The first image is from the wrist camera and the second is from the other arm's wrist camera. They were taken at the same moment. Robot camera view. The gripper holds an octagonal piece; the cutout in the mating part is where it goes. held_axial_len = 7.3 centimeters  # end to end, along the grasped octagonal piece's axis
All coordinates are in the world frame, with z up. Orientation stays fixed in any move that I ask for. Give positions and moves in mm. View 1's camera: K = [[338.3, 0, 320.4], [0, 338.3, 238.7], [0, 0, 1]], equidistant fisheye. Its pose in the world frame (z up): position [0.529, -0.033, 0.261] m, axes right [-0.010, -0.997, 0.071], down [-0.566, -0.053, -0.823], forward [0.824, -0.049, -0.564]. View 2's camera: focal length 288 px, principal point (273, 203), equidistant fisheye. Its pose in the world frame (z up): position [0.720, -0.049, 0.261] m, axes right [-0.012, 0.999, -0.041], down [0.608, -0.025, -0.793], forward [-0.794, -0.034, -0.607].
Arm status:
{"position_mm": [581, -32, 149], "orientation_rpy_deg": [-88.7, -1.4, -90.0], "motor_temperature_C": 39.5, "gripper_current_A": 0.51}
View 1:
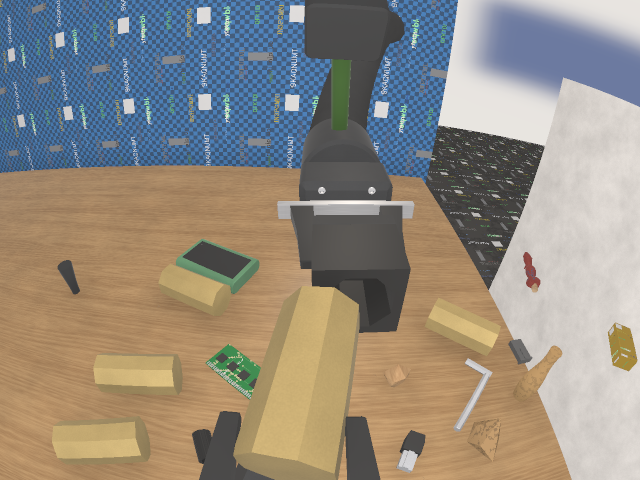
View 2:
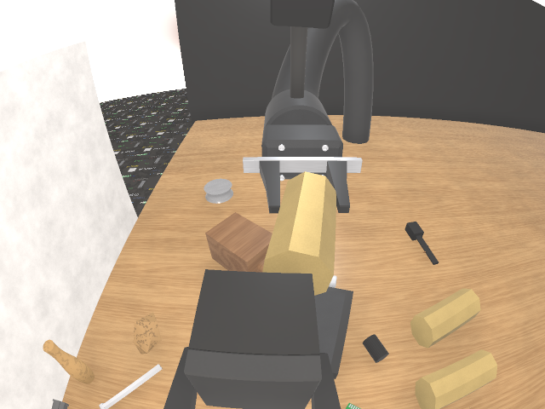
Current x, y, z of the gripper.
[581, -32, 149]

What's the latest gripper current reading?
0.51 A
